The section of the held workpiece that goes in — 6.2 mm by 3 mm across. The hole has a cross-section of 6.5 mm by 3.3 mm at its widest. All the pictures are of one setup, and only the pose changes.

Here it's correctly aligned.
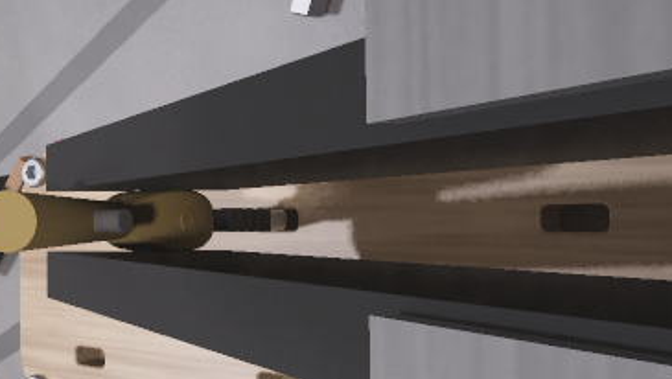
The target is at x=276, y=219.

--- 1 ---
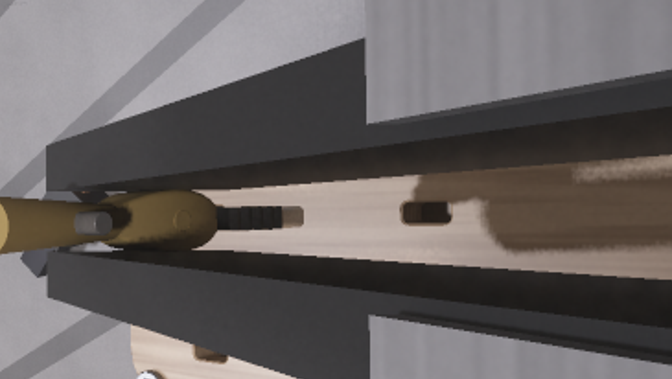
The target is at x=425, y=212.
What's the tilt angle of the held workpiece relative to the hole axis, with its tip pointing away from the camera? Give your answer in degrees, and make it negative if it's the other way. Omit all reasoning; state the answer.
-8

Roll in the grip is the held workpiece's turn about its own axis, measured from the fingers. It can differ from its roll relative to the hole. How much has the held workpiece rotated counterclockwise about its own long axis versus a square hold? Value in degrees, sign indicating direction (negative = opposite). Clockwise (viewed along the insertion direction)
0

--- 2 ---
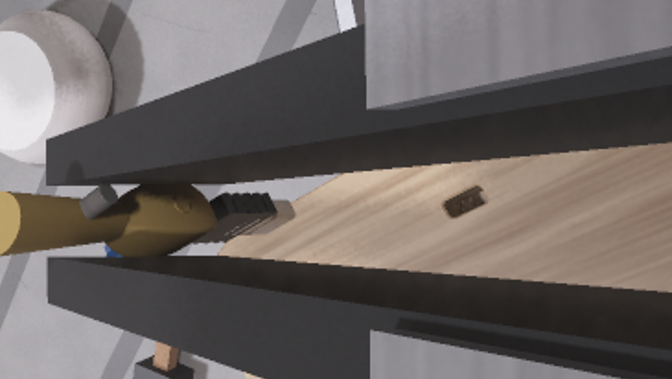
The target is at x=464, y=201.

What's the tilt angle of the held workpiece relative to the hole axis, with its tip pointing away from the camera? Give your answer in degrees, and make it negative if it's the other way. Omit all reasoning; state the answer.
-2

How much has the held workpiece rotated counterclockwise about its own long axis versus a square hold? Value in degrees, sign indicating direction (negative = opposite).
27

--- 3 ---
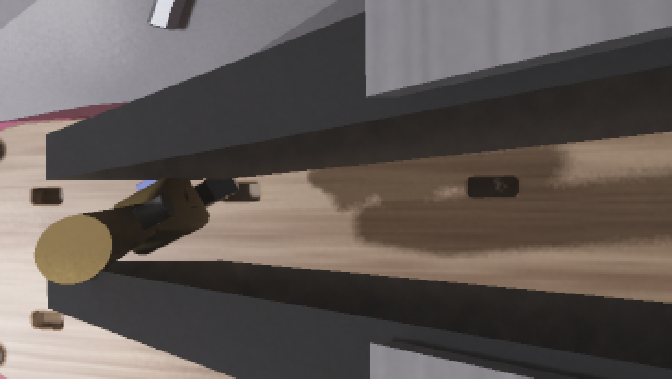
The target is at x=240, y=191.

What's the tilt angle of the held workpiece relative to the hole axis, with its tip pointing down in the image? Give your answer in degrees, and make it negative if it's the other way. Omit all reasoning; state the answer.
-9

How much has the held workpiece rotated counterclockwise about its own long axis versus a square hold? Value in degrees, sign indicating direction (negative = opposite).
26

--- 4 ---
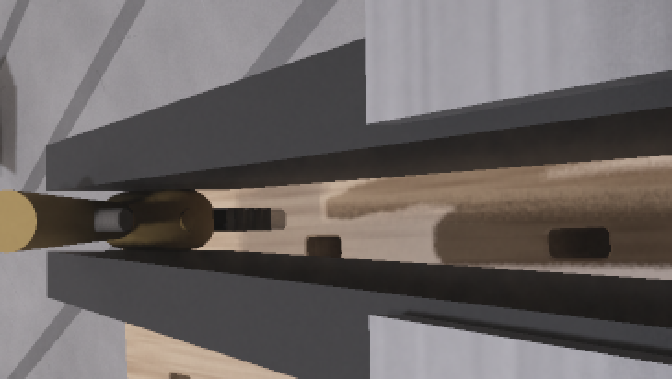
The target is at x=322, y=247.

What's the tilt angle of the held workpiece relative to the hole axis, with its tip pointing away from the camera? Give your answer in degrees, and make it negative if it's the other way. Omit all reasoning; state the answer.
18

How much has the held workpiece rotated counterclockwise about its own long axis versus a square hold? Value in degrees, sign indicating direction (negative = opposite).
1

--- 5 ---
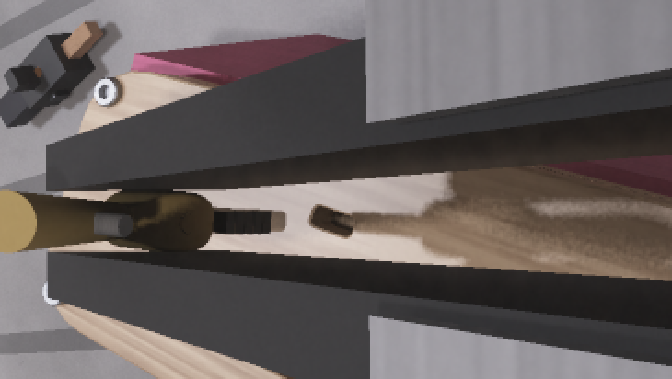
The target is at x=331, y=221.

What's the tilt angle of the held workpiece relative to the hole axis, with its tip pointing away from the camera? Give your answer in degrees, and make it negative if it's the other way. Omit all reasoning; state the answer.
0

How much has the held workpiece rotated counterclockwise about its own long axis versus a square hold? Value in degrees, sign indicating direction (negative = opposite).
-4

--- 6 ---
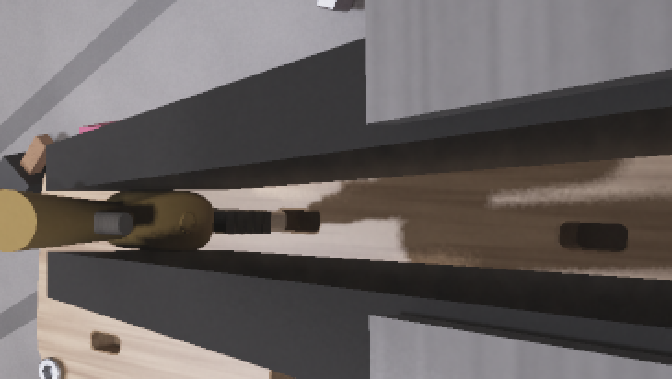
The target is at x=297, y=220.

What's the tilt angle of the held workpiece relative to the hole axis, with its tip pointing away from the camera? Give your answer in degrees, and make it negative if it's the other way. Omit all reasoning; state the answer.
0

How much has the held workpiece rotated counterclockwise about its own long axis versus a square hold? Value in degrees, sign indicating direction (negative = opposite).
-3

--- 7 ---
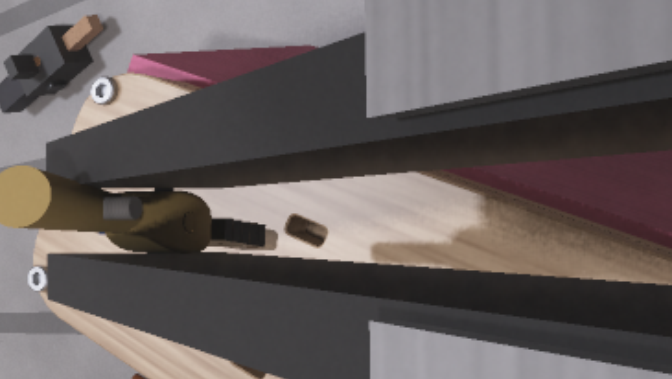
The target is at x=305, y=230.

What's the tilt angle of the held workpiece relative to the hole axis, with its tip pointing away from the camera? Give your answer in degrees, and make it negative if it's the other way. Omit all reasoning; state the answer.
2

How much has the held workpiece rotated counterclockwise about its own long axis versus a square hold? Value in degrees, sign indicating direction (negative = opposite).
0
